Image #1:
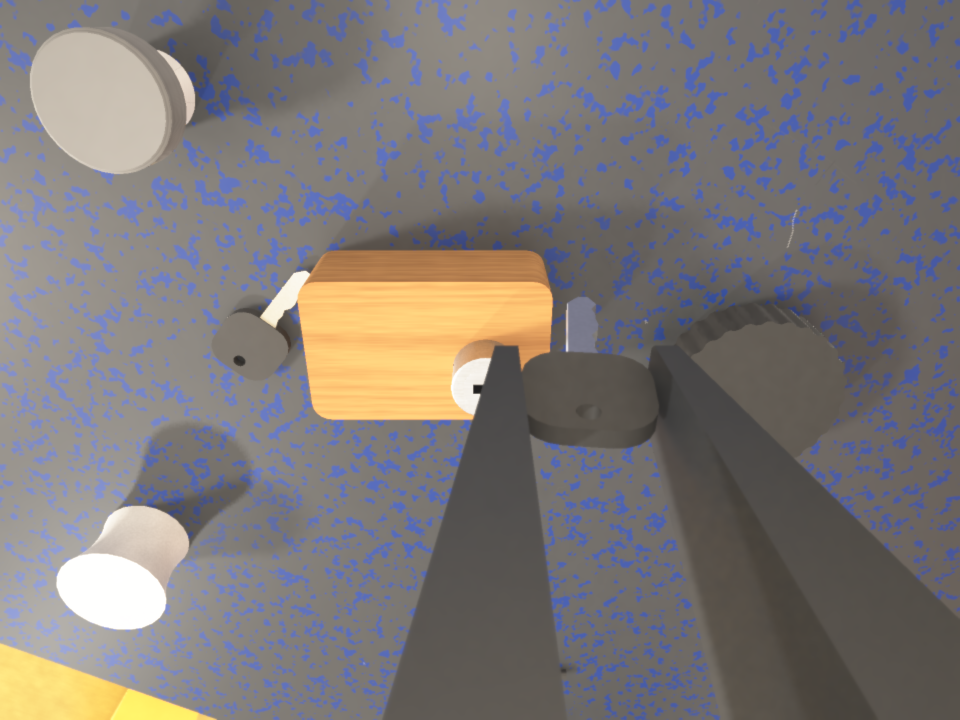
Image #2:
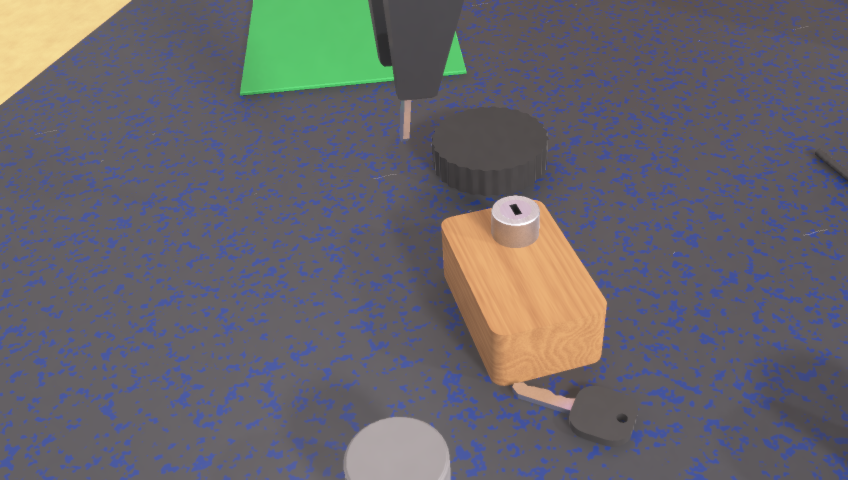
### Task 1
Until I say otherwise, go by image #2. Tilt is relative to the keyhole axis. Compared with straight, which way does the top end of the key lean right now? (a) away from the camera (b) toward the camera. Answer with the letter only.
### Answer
b
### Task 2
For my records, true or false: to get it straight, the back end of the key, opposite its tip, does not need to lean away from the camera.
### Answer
False
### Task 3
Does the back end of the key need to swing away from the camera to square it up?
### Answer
Yes
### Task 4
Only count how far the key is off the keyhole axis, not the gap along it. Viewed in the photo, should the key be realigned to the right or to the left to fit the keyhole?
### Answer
Right
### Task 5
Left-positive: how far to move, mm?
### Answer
-42.1 mm
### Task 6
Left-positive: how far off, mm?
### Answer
42.1 mm
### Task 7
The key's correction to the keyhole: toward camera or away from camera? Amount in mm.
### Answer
Toward camera, 8.5 mm.
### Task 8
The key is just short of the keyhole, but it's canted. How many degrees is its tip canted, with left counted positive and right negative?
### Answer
+6°
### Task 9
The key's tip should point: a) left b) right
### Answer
b
